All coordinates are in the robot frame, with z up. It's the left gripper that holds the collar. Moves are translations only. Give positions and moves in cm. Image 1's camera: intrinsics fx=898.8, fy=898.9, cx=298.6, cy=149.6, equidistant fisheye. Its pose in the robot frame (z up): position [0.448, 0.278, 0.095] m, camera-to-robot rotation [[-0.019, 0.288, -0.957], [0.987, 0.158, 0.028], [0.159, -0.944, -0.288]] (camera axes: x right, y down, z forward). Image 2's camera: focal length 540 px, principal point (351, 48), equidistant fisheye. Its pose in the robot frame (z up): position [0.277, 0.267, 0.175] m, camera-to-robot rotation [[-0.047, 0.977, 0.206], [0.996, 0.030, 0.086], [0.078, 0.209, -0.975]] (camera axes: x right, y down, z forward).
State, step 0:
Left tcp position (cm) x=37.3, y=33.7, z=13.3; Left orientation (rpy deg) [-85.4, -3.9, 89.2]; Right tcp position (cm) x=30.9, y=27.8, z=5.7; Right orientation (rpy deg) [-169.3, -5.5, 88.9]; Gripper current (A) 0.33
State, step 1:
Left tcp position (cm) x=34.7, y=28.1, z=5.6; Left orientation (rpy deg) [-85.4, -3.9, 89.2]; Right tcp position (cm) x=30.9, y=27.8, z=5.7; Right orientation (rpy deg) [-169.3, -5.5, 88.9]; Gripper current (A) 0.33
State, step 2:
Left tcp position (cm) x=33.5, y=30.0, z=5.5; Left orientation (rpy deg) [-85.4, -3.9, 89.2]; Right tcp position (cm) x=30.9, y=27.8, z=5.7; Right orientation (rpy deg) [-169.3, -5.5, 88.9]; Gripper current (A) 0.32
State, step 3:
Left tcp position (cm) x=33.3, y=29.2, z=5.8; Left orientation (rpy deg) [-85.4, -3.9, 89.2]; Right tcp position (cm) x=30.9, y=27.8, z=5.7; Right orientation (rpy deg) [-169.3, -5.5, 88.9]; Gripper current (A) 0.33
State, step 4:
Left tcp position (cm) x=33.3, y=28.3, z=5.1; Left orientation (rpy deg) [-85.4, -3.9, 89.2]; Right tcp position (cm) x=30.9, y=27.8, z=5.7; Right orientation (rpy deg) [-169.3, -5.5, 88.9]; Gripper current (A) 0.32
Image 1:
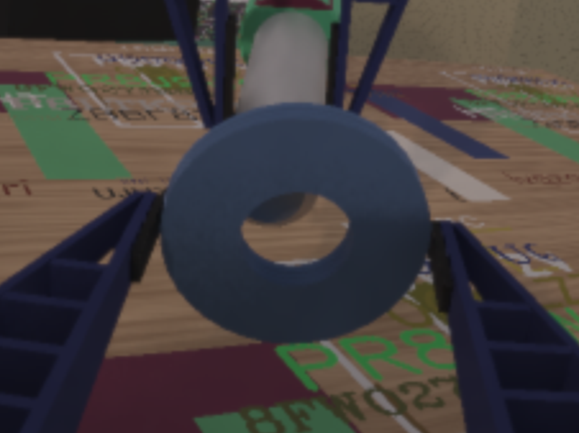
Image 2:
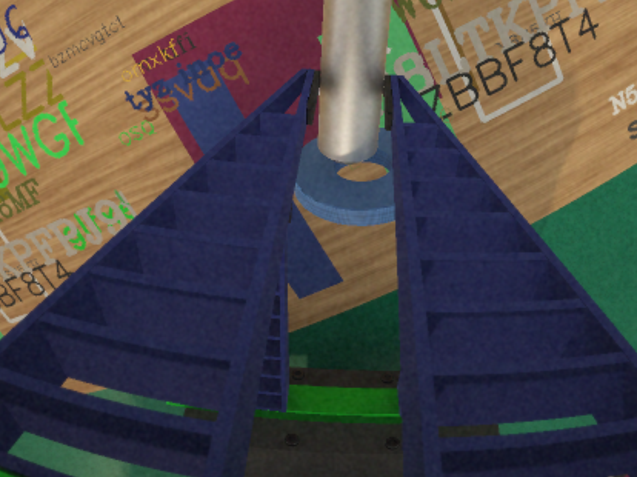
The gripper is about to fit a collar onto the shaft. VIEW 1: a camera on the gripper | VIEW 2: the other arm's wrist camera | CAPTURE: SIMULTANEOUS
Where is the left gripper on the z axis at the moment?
5.1 cm
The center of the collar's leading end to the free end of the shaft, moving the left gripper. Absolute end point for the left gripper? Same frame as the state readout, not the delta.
x=32.9, y=27.9, z=5.3
